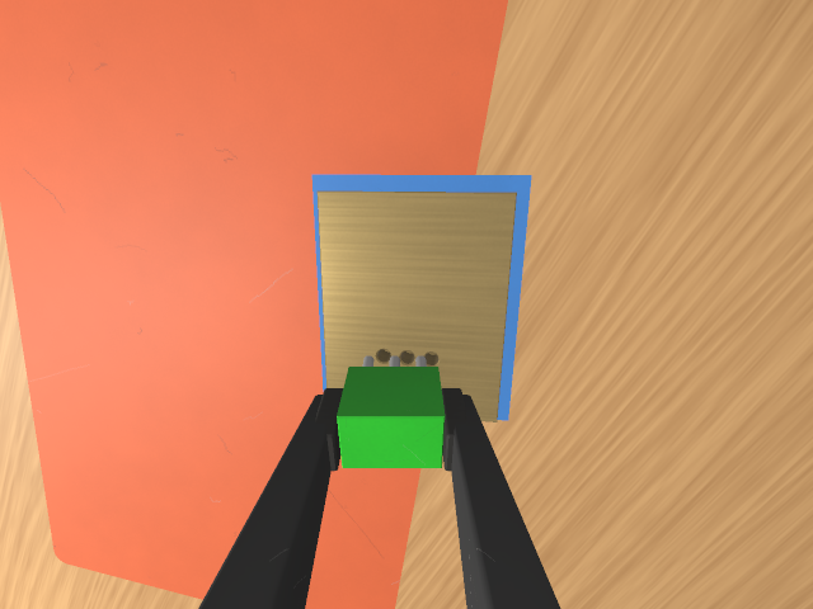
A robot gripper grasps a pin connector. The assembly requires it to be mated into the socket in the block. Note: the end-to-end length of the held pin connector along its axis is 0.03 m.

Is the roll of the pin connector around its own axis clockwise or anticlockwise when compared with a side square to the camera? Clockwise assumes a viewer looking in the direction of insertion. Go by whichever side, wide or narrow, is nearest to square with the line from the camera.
anticlockwise
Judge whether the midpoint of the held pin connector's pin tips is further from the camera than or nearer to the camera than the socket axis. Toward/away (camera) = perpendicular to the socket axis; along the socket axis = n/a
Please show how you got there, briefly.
Tip at (395, 370), socket at (407, 368)
Gap along the axis ≈ 8.7 mm
Pushed straight in, it lands at (399, 359)
Its miss has a component of 6.2 px nearer to the camera
Scale that way ≈ 2.72 px/mm
Offset = 6.2 / 2.72 = 2.3 mm
Answer: nearer
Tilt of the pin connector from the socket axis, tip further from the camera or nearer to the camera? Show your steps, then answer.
Tip at (395, 370)
20 mm back along its center line: (392, 415)
If it were straight, that would be at (382, 403)
The difference has a component of 9.0 px further from the camera
At about 3.34 px/mm, that's 9.0 / 3.34 = 2.7 mm
Its rear end leans asin(2.7 / 20) = 8° that way, so its tip points nearer to the camera
Answer: nearer
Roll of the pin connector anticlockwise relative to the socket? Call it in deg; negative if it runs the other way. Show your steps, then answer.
Across its tip, its midline runs from (366, 370) to (424, 370)
Matched to the socket, that would run from (366, 370) to (424, 370)
So it's rolled about 0°
Answer: 0
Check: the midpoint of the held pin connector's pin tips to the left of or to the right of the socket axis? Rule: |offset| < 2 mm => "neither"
left
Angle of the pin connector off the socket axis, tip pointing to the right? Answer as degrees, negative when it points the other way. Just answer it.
-10
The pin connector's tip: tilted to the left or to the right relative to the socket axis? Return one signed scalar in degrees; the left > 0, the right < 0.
10
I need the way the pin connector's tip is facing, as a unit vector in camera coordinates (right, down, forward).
[0.00, -0.43, 0.90]
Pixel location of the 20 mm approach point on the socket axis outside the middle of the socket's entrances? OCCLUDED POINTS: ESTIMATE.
(398, 398)
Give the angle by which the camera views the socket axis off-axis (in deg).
26 degrees
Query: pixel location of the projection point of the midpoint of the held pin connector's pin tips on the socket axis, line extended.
(403, 380)
